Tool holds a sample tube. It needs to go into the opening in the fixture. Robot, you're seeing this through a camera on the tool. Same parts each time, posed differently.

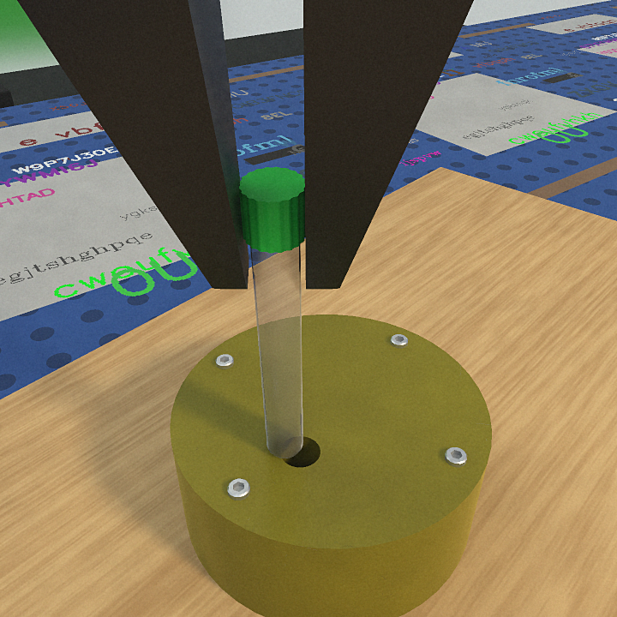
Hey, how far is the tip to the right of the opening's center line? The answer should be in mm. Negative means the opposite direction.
-4.1
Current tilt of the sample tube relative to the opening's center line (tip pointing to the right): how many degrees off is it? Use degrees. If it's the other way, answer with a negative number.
0
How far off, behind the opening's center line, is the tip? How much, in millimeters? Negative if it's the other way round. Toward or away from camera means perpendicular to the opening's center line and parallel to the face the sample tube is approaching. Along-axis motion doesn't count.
+2.0
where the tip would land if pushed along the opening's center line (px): x=285, y=446
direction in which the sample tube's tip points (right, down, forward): [0.00, 0.74, 0.68]

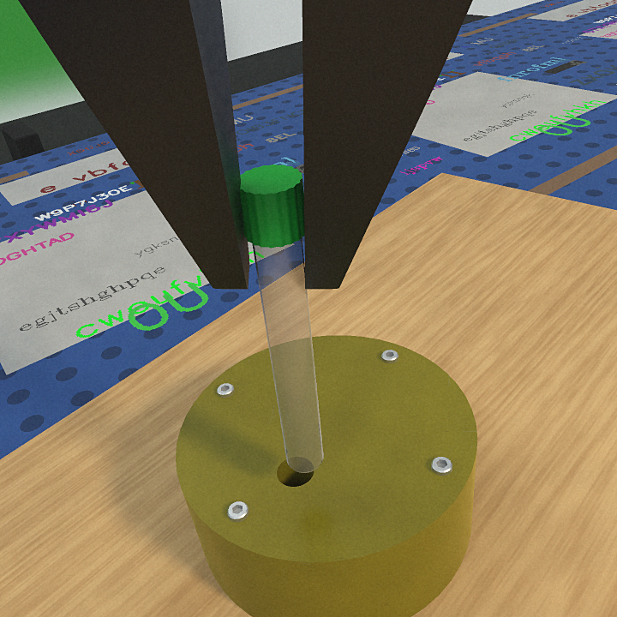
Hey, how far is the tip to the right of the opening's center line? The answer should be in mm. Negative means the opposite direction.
+3.2
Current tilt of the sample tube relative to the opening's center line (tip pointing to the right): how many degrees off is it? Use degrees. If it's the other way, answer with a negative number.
-1
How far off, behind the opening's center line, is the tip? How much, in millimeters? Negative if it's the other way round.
-7.9
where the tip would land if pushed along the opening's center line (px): x=310, y=491
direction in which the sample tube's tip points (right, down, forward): [0.08, 0.79, 0.61]

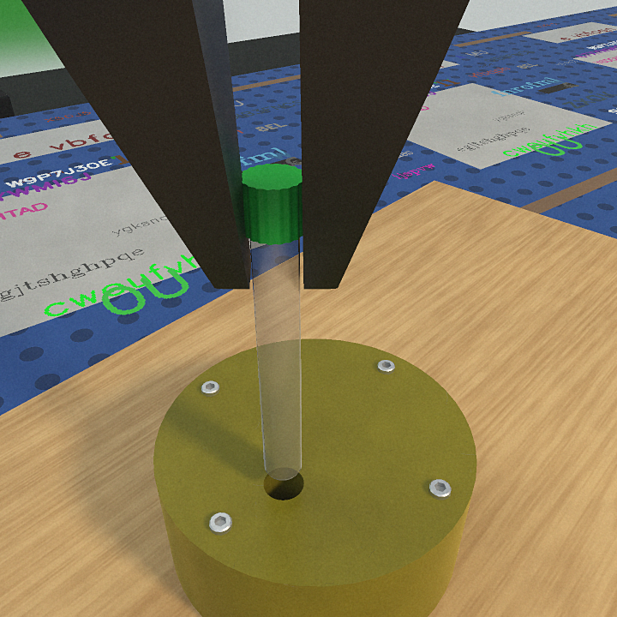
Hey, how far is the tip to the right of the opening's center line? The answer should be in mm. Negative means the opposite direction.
0.0
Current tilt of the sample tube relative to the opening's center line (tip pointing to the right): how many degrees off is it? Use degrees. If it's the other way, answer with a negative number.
0
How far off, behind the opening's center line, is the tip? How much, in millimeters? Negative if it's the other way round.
0.0
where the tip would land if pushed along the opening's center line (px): x=283, y=483
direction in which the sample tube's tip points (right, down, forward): [0.00, 0.82, 0.58]

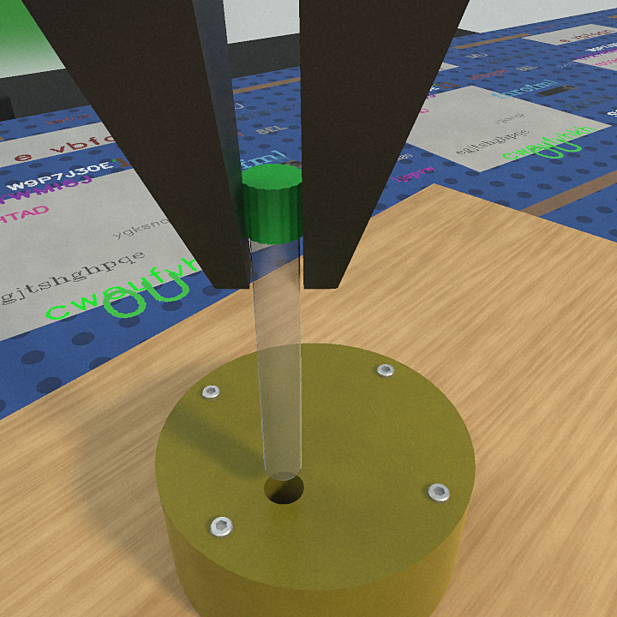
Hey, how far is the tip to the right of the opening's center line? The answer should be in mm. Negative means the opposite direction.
0.0
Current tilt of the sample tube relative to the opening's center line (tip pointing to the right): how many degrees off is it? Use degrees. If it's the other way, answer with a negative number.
0
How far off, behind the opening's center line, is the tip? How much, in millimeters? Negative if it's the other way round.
-0.4
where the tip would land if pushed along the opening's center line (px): x=283, y=488
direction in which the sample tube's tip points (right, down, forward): [0.00, 0.82, 0.58]

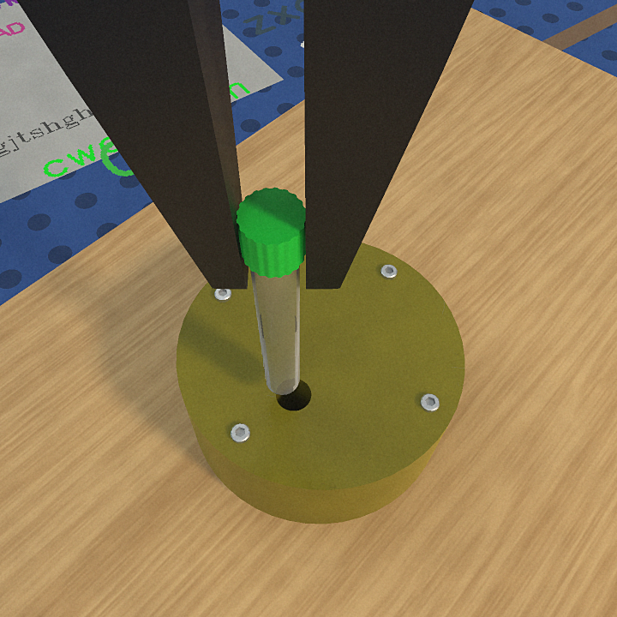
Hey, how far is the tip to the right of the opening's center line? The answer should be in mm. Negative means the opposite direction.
-3.2
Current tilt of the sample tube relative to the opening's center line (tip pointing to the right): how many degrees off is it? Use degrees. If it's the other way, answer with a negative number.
+1
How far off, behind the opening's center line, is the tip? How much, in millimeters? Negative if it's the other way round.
+0.2
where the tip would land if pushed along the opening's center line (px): x=283, y=394
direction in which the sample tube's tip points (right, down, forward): [-0.01, 0.46, 0.89]
